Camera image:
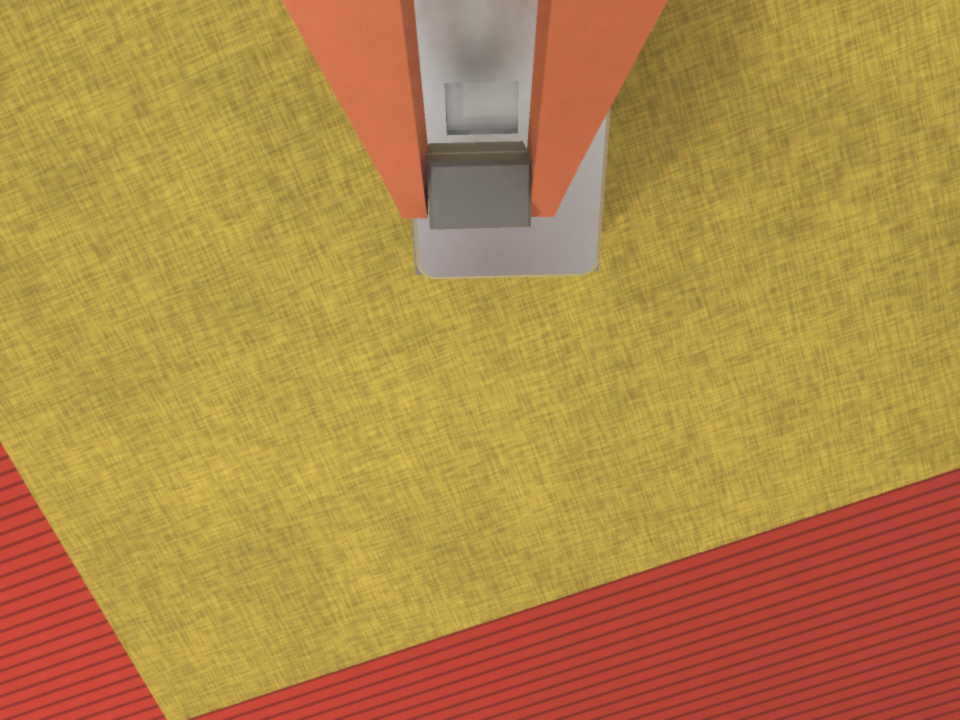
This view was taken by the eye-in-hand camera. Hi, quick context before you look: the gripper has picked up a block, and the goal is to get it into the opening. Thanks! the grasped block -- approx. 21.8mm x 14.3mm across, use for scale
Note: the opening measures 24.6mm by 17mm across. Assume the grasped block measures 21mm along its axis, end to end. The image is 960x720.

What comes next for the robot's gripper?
Swing the block's tail end 2.7° to the left and 2.4° toward the bottom of the picture, pivoting on its leading end. Shift the block 2.1 mm to the right and 1.5 mm toward the bottom of the picture. Then push it straight in.
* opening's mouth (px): (481, 108)
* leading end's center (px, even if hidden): (475, 172)
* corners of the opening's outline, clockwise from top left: (444, 82), (518, 81), (518, 133), (446, 135)
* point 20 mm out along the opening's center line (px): (482, 121)
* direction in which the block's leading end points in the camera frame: [-0.05, -0.48, 0.88]
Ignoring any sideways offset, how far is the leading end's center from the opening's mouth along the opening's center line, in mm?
Can't tell exactly when looking along the axis: probably 64 to 90 mm. A side view would help.
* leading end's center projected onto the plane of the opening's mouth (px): (475, 104)
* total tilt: 3.6°
